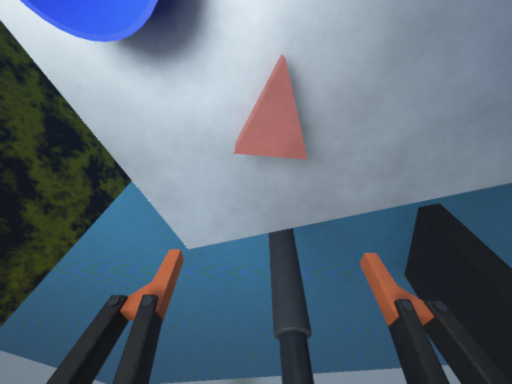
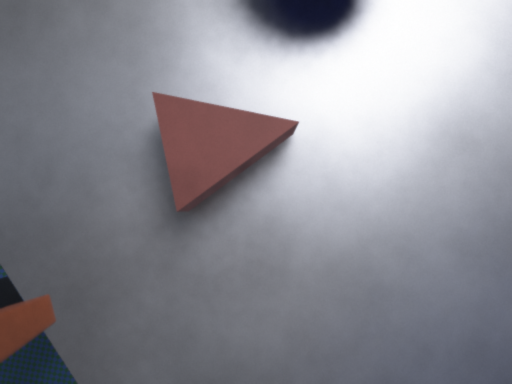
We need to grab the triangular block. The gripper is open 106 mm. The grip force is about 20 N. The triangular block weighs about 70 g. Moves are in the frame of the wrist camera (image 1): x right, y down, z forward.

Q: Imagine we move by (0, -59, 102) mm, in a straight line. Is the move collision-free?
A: Yes.

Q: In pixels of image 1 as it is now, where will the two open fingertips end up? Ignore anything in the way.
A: (216, 172) and (313, 174)

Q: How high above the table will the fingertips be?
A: 9 mm

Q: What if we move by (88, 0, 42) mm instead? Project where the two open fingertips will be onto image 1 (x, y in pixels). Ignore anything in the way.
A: (311, 238) and (444, 241)

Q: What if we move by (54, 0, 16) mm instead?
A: (272, 247) and (430, 250)
